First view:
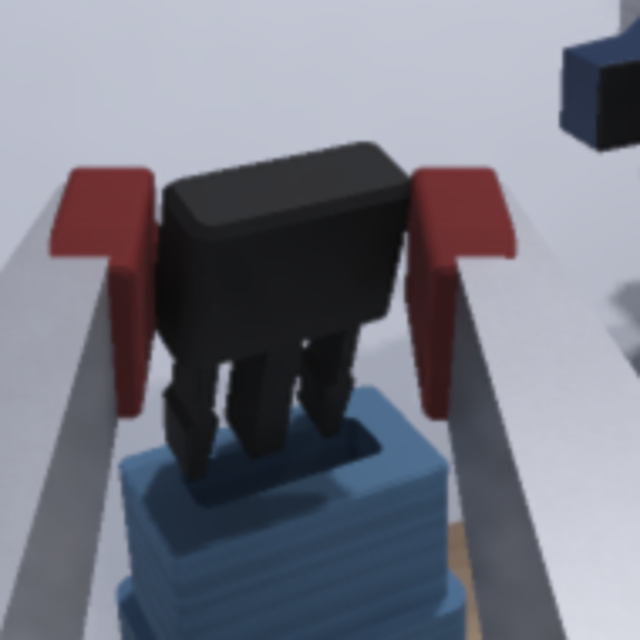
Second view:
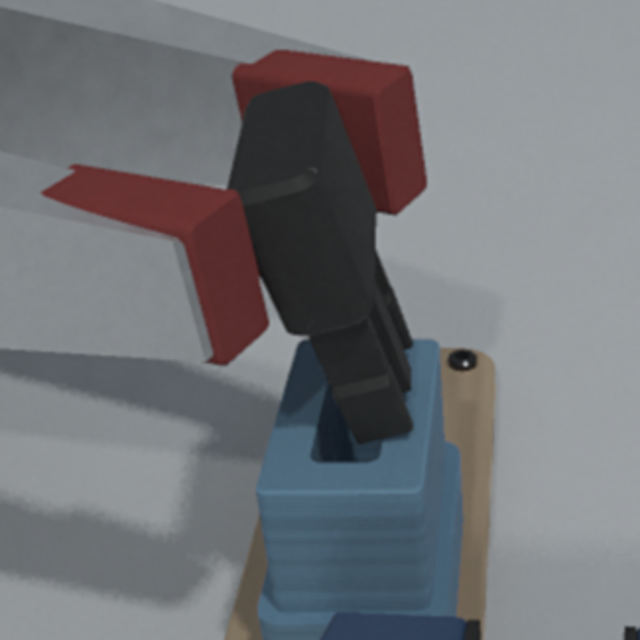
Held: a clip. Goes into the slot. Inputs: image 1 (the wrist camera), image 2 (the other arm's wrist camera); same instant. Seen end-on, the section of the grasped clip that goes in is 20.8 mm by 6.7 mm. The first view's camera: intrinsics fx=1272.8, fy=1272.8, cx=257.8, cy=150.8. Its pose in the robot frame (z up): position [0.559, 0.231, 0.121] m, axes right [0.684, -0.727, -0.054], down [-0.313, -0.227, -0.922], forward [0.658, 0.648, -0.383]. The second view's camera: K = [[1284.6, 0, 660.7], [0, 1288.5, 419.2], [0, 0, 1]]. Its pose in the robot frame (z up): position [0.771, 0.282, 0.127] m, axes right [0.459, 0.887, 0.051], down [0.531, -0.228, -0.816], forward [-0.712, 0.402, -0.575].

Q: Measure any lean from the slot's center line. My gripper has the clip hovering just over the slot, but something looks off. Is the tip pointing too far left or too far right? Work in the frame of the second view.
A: Too far right.
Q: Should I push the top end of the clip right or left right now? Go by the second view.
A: Right
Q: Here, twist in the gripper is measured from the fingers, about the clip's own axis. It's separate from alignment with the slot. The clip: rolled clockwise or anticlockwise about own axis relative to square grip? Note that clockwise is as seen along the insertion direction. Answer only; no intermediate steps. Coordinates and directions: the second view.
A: anticlockwise
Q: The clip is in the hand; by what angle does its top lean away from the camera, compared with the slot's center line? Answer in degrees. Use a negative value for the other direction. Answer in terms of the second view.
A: -2
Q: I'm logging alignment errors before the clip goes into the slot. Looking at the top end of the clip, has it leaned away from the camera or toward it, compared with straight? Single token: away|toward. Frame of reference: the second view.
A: toward
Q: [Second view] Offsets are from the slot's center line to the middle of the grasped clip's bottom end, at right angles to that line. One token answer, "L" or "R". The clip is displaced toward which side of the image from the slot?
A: R
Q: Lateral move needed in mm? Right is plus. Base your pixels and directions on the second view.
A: -3.9 mm
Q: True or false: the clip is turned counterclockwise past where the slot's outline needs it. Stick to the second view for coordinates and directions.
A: True
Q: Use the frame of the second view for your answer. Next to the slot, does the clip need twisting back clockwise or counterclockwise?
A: clockwise
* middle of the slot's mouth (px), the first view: [281, 460]
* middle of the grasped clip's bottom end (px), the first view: [253, 436]
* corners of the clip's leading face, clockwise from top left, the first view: [163, 438], [311, 394], [340, 434], [189, 482]
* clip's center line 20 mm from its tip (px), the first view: [274, 299]
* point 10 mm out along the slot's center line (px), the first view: [277, 382]
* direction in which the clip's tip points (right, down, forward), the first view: [-0.11, 0.82, 0.56]
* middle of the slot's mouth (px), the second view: [354, 407]
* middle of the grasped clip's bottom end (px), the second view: [386, 389]
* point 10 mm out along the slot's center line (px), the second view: [347, 336]
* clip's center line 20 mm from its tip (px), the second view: [327, 252]
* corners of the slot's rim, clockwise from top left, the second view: [333, 358], [396, 358], [379, 462], [307, 463]
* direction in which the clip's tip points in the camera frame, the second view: [0.19, 0.75, 0.64]
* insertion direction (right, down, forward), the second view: [-0.05, 0.82, 0.58]
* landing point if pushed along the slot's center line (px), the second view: [387, 399]
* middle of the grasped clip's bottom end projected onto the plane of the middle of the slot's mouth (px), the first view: [253, 447]
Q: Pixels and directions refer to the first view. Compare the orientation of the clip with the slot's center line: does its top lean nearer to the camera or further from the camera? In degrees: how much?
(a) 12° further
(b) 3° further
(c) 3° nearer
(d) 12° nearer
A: d
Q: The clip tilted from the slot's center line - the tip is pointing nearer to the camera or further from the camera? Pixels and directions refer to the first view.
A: further
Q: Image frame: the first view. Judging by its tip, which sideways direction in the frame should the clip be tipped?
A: Right
